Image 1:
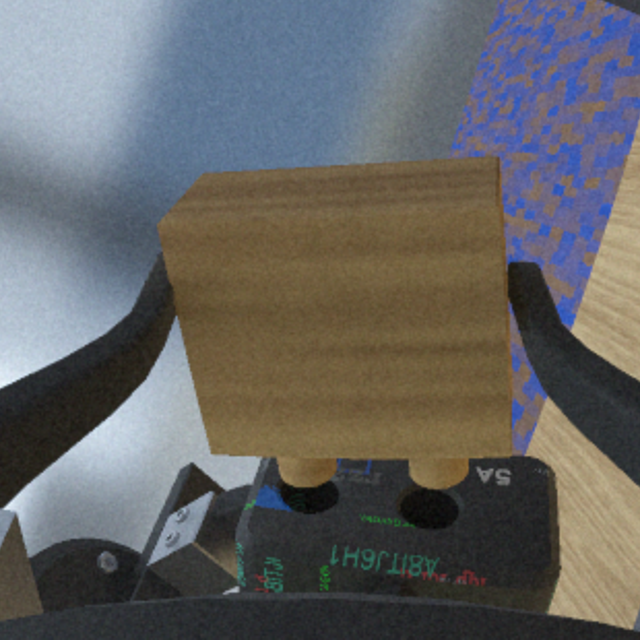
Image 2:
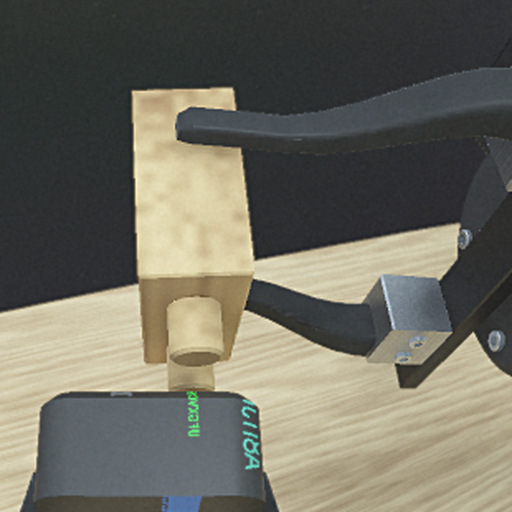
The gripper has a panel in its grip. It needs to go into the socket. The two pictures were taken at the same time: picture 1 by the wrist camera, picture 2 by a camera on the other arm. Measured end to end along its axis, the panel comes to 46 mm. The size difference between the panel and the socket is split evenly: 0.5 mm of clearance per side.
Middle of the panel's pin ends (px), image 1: [373, 472]
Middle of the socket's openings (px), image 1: [369, 498]
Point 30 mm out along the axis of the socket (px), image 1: [382, 350]
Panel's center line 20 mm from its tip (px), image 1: [357, 362]
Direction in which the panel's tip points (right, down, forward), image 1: [0.12, 0.94, 0.31]
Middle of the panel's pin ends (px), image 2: [194, 377]
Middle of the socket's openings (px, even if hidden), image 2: [156, 440]
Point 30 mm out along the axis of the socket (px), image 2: [155, 288]
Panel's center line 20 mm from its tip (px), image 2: [187, 272]
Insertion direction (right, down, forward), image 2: [0.00, 0.87, -0.50]
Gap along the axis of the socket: 11.9 mm
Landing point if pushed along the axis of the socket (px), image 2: [196, 441]
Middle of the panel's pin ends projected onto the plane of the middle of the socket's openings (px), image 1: [368, 526]
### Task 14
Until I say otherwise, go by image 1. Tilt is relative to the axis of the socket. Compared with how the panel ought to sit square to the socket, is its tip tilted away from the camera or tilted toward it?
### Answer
Toward it
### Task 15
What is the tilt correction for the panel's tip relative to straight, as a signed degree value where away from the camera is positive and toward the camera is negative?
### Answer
+3°
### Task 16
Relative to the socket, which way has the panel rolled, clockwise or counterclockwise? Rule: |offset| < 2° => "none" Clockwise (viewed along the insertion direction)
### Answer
none
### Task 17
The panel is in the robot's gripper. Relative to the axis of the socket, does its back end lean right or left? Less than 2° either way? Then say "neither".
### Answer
Left
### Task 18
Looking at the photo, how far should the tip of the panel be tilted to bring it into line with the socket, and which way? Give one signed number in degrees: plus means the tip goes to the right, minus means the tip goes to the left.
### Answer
-10°
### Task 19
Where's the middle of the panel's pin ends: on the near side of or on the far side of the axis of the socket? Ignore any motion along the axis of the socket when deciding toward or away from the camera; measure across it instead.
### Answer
Near side
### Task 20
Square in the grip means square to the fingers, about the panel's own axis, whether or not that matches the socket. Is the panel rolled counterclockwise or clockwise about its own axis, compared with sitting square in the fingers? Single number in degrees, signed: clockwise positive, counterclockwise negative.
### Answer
9
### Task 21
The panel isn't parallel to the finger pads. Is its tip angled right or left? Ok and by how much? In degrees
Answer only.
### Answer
Right, 8°
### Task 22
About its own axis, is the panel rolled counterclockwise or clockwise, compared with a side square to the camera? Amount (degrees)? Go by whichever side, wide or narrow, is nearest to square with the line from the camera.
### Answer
Clockwise, 13°
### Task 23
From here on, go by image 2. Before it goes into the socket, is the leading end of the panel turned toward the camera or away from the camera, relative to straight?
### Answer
away
